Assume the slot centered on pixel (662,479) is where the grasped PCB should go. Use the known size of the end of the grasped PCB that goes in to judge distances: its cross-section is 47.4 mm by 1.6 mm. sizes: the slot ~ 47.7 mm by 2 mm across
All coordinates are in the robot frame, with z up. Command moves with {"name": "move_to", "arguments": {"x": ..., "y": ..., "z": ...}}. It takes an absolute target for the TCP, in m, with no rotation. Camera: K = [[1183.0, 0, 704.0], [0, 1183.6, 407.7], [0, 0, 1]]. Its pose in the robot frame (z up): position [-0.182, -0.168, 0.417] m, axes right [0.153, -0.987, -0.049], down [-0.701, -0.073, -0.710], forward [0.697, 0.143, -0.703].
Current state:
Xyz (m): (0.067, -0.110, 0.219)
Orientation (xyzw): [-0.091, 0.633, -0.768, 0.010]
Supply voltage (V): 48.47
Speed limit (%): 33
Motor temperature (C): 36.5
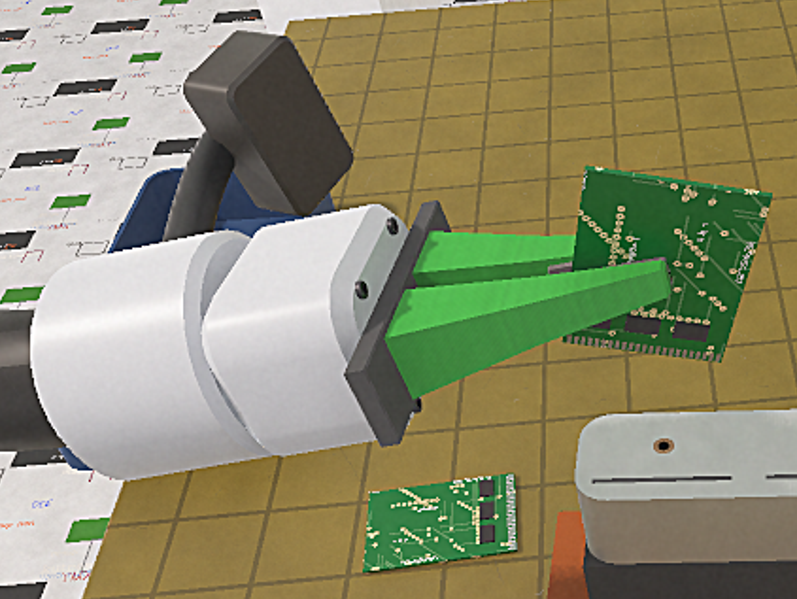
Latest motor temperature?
36.5 C
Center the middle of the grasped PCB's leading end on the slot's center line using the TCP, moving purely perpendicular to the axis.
{"name": "move_to", "arguments": {"x": 0.075, "y": -0.109, "z": 0.219}}
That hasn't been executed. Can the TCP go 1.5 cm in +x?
{"name": "move_to", "arguments": {"x": 0.082, "y": -0.110, "z": 0.219}}
